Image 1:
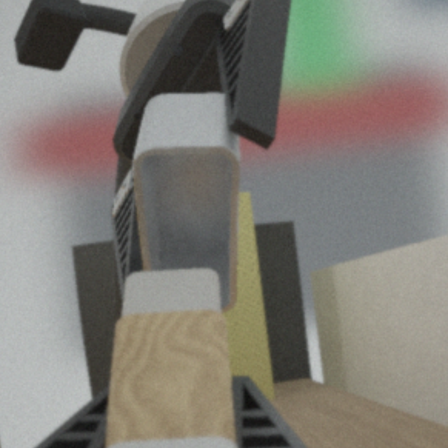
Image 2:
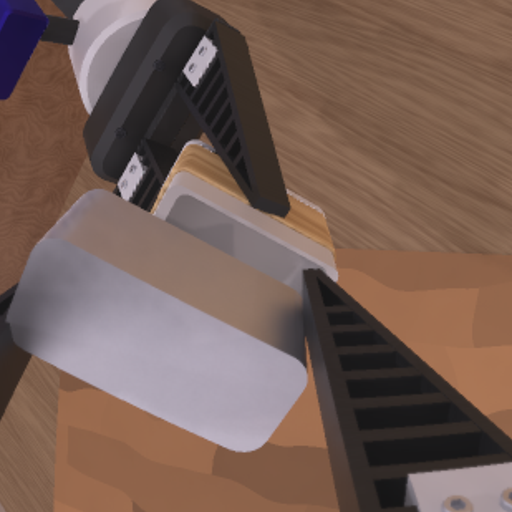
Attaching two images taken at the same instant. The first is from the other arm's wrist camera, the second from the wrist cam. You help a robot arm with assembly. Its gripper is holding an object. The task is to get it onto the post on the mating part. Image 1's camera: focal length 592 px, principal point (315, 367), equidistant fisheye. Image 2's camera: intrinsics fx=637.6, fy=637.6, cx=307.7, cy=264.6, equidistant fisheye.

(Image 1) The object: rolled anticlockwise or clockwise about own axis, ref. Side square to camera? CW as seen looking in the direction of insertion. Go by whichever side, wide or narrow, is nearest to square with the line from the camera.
clockwise
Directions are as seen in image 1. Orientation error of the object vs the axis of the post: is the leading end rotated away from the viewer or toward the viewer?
away
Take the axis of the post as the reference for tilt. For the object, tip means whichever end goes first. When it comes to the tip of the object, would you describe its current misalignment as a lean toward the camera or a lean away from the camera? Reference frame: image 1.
Away
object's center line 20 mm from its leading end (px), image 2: (162, 325)
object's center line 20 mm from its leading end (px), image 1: (191, 200)
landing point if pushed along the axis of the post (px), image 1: (188, 307)
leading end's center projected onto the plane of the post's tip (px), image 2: (187, 244)
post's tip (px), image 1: (179, 350)
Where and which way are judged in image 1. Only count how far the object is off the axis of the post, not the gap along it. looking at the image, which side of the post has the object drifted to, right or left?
right
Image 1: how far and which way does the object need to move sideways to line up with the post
2.4 mm left
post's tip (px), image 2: (240, 259)
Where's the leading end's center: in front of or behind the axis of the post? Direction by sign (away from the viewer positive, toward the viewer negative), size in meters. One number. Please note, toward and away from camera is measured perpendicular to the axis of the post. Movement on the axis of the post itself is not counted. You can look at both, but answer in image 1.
-0.0159
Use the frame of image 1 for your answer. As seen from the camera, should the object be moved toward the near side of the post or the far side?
far
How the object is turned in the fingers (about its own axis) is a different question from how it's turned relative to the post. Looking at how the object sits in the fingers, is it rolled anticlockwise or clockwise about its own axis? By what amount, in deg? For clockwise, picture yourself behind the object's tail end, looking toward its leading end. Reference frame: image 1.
30° clockwise
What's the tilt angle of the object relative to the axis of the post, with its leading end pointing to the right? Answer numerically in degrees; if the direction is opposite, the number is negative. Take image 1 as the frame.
-1
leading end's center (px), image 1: (189, 240)
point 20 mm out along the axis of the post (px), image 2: (239, 289)
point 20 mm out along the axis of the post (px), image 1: (180, 299)
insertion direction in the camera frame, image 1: [0.15, 0.76, -0.63]
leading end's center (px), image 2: (176, 286)
